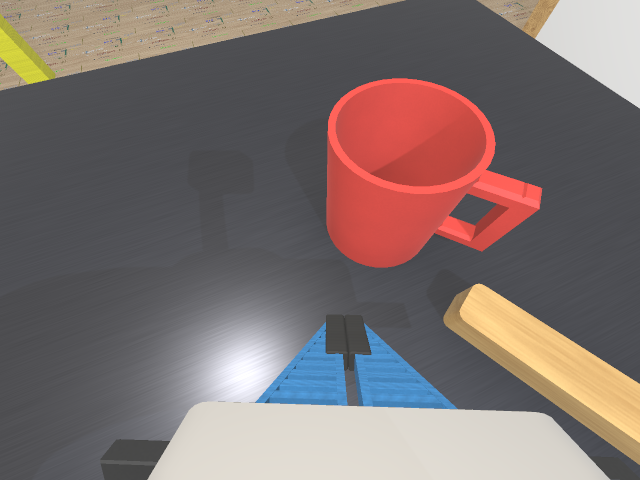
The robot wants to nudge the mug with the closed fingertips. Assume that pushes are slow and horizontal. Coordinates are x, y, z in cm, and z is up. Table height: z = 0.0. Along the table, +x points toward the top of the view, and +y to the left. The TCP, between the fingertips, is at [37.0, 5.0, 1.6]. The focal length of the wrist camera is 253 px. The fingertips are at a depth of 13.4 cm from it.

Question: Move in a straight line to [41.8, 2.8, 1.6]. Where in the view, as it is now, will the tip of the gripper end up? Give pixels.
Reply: [377, 241]

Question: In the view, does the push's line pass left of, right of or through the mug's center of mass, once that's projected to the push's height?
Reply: Through it

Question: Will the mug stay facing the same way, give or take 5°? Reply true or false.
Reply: true
